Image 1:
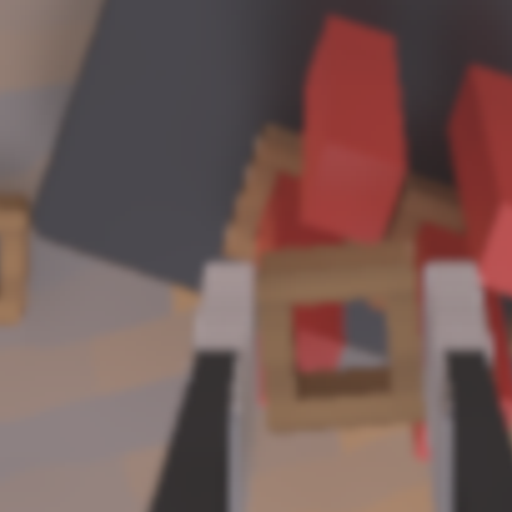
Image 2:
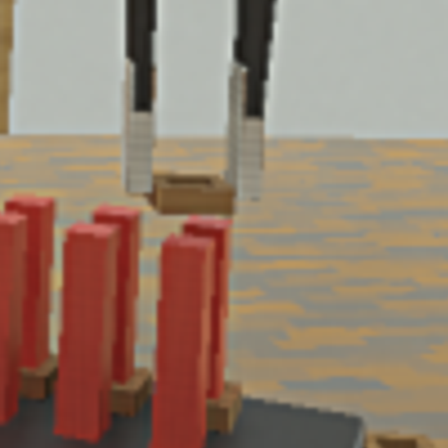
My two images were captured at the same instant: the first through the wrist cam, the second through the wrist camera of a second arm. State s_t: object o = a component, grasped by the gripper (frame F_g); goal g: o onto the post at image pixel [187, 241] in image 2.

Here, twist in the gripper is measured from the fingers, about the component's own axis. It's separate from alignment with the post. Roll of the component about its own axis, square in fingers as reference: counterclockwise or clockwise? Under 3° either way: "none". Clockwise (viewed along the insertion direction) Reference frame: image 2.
counterclockwise

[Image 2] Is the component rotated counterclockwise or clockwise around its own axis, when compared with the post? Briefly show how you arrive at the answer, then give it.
Across its leading end, its midline runs from (149, 205) to (226, 208)
Matched to the post, that would run from (150, 202) to (226, 211)
So it's rolled about 24° counterclockwise
Final answer: counterclockwise

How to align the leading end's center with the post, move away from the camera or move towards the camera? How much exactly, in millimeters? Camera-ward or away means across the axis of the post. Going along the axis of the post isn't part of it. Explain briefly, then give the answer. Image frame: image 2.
Image 2: leading end at (188, 206), post at (187, 241)
Image 1: leading end at (341, 321), post at (352, 195)
Let g be the gap along the axis, d the offset away from image 2's camera, and s the offset to the right in image 2
s ≈ -0.3 mm
In image 2 it looks 7.1 mm out along the axis: 0.97 g + 0.22 d = 7.1
In image 1 it looks 12.3 mm out along the axis: 0.41 g + 0.9 d - 0.14 s = 12.3
Solving: g = 4.7 mm, d = 11.5 mm
Final answer: towards, 11.5 mm
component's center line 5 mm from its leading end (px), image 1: (341, 346)
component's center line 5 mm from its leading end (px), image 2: (189, 183)
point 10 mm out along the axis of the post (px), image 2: (190, 192)
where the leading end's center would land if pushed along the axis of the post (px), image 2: (187, 228)
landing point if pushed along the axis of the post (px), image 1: (341, 299)
